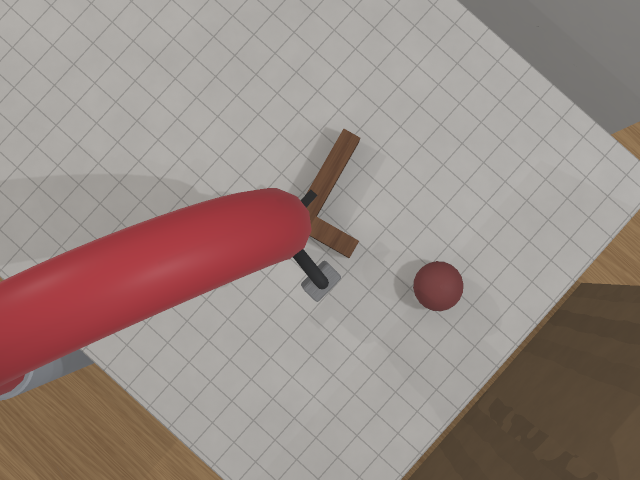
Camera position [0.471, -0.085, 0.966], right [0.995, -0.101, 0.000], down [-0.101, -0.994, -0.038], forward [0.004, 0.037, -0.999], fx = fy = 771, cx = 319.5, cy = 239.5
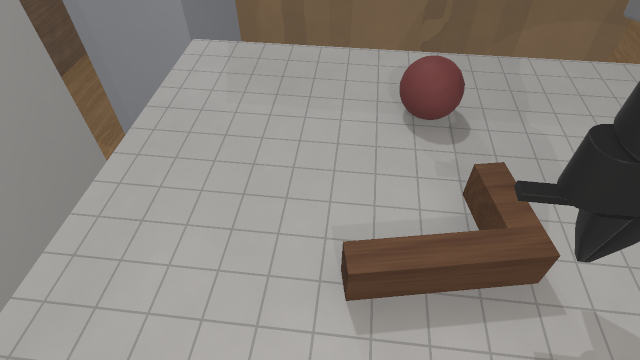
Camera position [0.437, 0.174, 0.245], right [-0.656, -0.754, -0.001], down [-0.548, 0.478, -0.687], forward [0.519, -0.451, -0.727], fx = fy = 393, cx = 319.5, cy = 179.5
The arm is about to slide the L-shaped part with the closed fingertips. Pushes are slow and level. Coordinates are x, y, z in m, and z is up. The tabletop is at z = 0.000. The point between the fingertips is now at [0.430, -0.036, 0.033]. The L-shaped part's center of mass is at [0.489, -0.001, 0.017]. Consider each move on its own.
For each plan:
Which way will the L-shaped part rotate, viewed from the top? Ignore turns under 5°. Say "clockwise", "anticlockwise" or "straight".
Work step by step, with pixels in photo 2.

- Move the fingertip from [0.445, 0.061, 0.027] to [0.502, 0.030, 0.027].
Center of mass: [462, 244]
Path: [467, 349] to [421, 249]
Looking along the push, its line passes 0.033 m left of the center of mass.
Pushing on the left turns it clockwise.
Answer: clockwise

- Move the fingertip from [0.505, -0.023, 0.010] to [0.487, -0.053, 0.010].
Center of mass: [462, 244]
Path: [459, 220] to [502, 213]
Looking along the push, its line passes 0.025 m left of the center of mass.
Pushing on the left turns it clockwise.
Answer: clockwise

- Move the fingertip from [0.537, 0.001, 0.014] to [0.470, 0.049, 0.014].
Center of mass: [462, 244]
Path: [405, 208] to [438, 311]
Looking along the push, its line passes 0.029 m right of the center of mass.
Pushing on the right turns it counterclockwise.
Answer: anticlockwise

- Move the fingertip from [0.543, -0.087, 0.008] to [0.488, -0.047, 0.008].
Center of mass: [462, 244]
Path: [465, 158] to [496, 218]
Looking along the push, its line passes 0.039 m left of the center of mass.
Pushing on the left turns it clockwise.
Answer: clockwise

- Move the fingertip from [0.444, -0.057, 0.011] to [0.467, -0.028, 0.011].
Center of mass: [462, 244]
Path: [560, 246] to [509, 248]
The line of the push goes through the center of mass.
That leaves almost no lever to turn it.
Answer: straight
